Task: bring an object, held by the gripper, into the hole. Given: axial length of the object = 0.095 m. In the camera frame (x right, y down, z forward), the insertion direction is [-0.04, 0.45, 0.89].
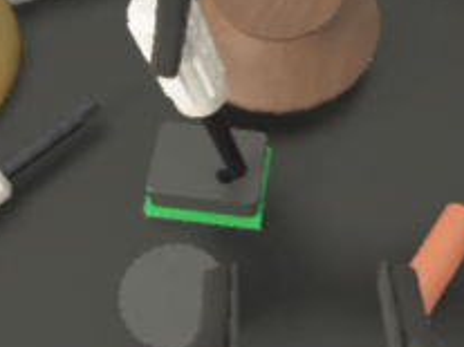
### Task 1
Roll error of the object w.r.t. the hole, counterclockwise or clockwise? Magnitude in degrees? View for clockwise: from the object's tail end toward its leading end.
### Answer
Unclear from this view: somewhere between 10° counterclockwise and 44° counterclockwise. I'd look again from closer, or from another side.
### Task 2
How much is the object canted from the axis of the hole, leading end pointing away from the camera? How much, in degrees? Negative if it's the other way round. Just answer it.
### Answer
5
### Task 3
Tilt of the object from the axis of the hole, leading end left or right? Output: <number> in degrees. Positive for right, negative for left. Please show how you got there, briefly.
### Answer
Leading end at (238, 171)
50 mm back along its center line: (203, 98)
If it were straight, that would be at (238, 84)
The difference has a component of 35.0 px left
At about 2.99 px/mm, that's 35.0 / 2.99 = 11.7 mm
Its tail end leans asin(11.7 / 50) = 14° that way, so its leading end points right
Answer: 14
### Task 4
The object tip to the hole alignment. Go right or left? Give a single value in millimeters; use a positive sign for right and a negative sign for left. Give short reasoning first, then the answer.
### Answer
Leading end at (238, 171), hole at (226, 175)
Gap along the axis ≈ 2.4 mm
Pushed straight in, it lands at (238, 175)
Its miss has a component of 12.4 px right
Scale that way ≈ 2.44 px/mm
Offset = 12.4 / 2.44 = 5.1 mm
Answer: -5.1
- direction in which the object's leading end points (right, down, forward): [0.19, 0.34, 0.92]
